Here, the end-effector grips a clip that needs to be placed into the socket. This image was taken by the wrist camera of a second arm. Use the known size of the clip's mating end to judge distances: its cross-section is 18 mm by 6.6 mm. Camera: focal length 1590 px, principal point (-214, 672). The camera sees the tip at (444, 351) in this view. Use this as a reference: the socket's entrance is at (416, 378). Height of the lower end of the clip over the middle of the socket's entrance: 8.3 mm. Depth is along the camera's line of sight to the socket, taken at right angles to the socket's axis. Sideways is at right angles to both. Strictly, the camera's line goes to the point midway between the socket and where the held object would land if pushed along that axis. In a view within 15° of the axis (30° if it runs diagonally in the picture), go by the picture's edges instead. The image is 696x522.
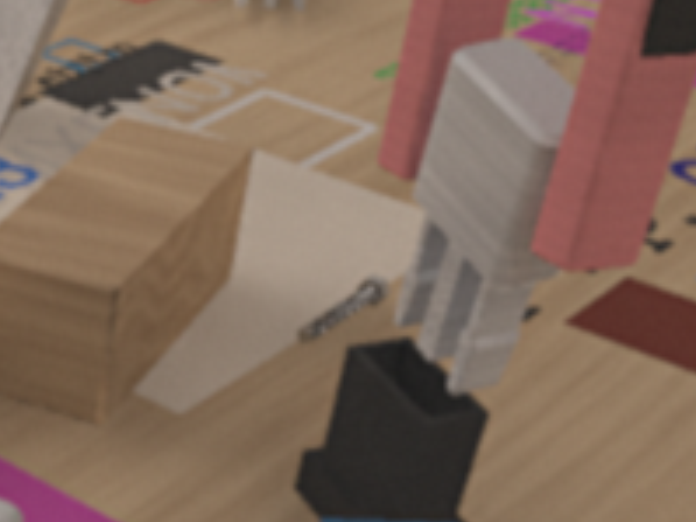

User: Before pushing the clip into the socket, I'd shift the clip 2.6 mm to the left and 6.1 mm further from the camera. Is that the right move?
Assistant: Not yet. Tilt the clip's rear end 8 degrees further from the camera, pivoting on its tip. Then make that move, and slide it straight in.
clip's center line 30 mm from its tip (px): (510, 154)
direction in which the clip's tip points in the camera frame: [0.06, 0.63, 0.77]
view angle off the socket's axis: 60 degrees
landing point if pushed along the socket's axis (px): (429, 403)
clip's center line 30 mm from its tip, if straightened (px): (507, 135)
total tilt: 9 degrees
